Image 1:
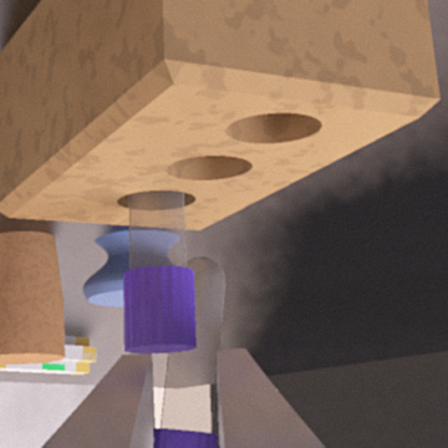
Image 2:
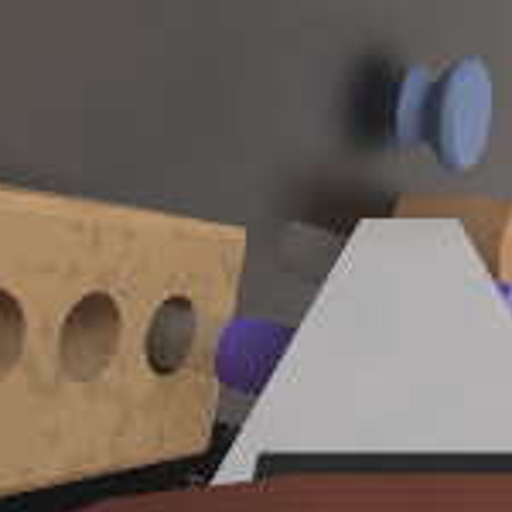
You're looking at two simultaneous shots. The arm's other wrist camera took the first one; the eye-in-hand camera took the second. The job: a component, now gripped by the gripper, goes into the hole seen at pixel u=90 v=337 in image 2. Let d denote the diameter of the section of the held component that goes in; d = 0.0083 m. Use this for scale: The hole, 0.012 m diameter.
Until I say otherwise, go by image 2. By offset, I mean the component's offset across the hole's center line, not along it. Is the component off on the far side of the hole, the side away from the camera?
Yes

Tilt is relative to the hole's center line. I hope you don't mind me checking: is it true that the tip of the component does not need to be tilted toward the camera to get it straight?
Yes

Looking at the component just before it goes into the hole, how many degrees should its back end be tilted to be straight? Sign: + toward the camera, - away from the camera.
+4.9°

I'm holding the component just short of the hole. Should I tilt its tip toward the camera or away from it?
Away from the camera.

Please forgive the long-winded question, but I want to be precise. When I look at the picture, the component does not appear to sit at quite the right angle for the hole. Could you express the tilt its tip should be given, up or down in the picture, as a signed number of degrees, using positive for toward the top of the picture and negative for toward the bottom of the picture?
-6.6°

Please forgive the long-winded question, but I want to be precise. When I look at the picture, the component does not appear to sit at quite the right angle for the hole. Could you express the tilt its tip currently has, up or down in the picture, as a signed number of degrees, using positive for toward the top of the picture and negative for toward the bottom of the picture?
+6.6°

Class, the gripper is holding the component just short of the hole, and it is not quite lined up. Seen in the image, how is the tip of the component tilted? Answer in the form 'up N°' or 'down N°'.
up 6.6°

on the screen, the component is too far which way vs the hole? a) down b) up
b

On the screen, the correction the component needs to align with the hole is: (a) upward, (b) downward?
(b) downward
